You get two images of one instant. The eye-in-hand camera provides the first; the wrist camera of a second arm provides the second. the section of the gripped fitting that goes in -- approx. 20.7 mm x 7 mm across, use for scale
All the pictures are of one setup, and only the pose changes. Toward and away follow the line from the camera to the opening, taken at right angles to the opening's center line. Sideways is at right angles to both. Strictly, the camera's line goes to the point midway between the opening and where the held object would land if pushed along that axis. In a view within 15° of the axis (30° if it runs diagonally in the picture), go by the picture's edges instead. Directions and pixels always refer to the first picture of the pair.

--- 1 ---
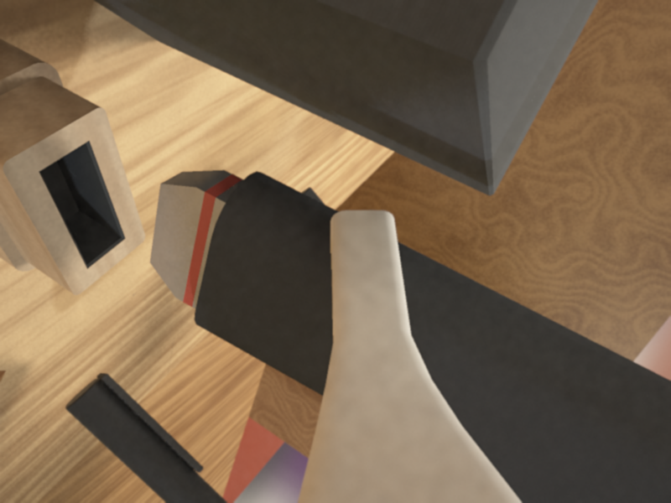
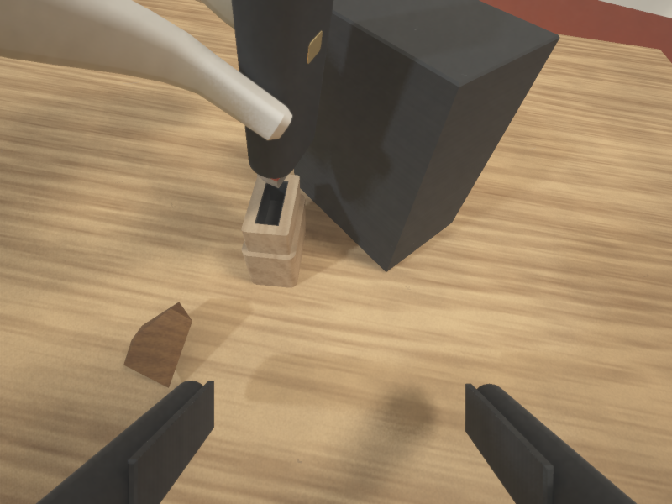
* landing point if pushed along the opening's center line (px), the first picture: (104, 182)

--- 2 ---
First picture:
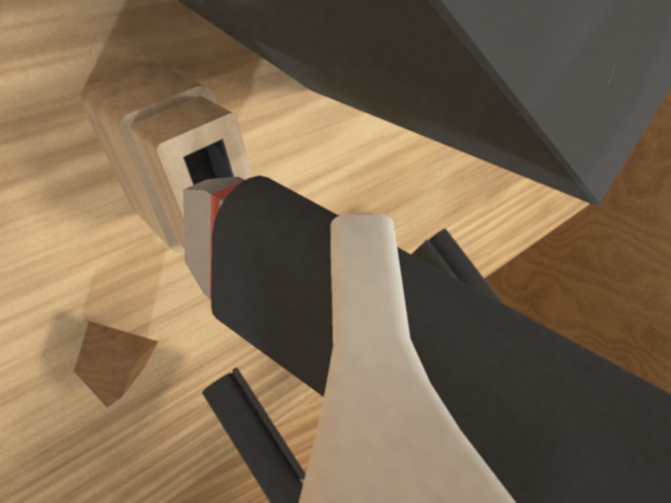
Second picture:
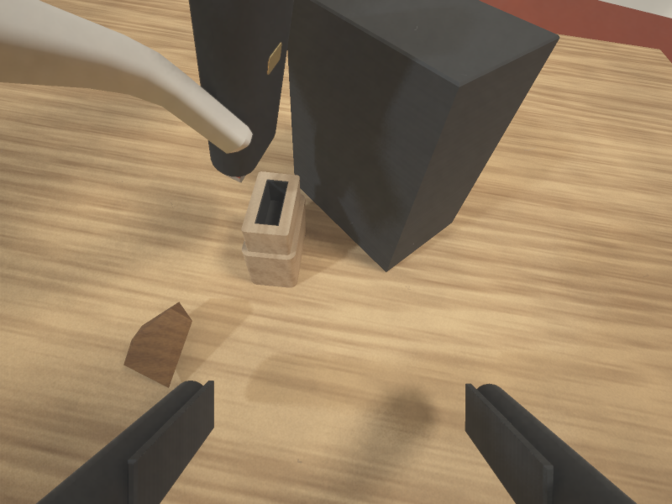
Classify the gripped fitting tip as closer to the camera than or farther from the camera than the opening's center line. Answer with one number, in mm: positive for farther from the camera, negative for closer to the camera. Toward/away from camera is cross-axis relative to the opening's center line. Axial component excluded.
-9
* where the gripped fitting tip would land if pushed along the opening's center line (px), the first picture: (166, 196)
